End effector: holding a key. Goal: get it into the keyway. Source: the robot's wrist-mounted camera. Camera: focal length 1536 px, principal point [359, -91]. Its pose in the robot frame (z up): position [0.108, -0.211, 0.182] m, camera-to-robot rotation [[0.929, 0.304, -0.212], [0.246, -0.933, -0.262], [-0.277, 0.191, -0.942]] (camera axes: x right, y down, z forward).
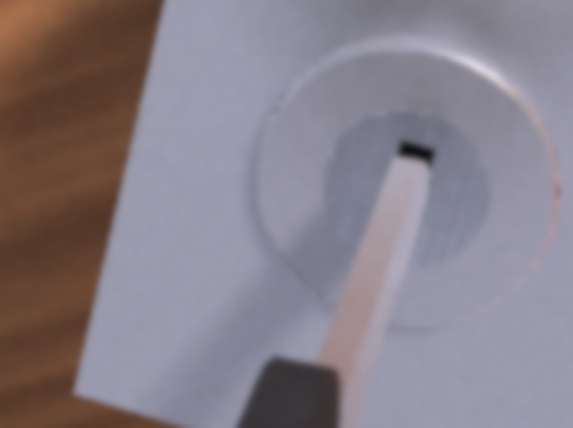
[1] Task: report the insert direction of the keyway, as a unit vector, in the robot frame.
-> [-0.16, 0.00, -0.99]

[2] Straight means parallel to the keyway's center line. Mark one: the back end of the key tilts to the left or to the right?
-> left

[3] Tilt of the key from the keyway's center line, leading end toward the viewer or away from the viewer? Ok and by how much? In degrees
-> Toward, 11°

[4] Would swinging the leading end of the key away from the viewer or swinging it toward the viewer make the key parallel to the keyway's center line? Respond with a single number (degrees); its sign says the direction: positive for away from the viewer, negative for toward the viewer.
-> 11

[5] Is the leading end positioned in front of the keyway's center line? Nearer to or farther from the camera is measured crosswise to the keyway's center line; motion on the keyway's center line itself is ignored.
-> Yes

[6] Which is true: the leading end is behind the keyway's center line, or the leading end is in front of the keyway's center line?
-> In front

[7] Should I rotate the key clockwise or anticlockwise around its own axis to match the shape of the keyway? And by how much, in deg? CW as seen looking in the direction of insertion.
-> Clockwise, 9°

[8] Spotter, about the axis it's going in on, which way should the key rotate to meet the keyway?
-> Clockwise

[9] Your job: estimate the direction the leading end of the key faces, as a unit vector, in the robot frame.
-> [-0.10, 0.19, -0.98]
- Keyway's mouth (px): [405, 190]
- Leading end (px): [413, 180]
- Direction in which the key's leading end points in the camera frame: [0.22, -0.39, 0.89]
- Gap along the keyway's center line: 6.6 mm
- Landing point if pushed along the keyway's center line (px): [421, 147]
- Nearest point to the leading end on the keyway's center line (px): [397, 225]
